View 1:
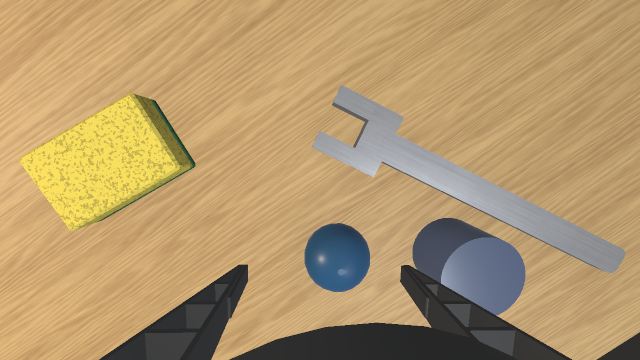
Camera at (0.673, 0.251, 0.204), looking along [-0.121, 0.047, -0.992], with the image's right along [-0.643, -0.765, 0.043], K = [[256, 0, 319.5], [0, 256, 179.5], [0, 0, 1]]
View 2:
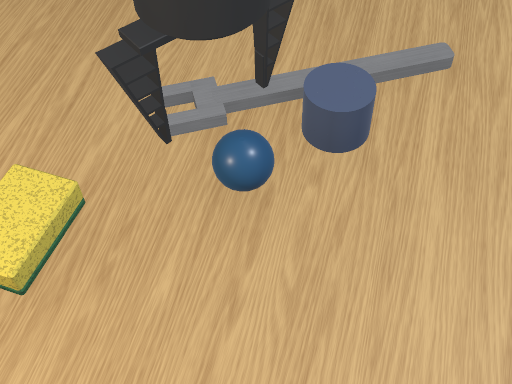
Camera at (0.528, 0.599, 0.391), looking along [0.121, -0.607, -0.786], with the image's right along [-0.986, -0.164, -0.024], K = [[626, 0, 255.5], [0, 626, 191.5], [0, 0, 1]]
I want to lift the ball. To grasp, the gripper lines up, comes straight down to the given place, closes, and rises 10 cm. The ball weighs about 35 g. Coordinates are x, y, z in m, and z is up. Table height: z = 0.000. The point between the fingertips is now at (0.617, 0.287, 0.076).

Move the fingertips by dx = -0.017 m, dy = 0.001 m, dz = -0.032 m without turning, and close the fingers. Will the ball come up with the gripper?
No

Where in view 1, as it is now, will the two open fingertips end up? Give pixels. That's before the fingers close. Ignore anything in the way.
(276, 268) and (397, 268)

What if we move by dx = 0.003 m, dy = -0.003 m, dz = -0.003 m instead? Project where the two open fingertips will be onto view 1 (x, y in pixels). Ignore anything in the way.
(249, 261) and (399, 262)

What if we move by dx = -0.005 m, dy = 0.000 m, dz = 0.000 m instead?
(254, 279) and (405, 279)

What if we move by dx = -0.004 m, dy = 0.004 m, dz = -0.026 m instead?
(257, 261) and (385, 262)

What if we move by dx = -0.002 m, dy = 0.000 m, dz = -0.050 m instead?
(266, 241) and (377, 242)

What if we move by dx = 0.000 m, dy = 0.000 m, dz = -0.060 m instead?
(266, 234) and (372, 235)

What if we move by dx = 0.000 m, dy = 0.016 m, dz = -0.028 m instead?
(239, 267) and (365, 268)

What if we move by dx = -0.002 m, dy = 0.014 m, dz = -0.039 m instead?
(247, 259) and (365, 260)
